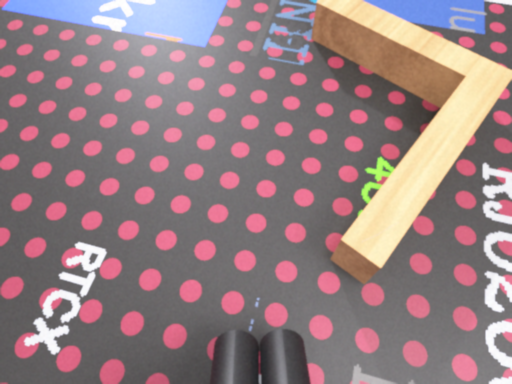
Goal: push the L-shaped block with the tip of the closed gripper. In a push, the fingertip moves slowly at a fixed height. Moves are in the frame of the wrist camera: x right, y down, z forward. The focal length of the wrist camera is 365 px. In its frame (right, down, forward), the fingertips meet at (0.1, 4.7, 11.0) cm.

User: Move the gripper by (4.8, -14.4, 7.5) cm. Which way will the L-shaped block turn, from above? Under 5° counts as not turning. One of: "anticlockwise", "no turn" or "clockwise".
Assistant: clockwise

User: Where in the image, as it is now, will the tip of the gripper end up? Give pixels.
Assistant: (353, 0)
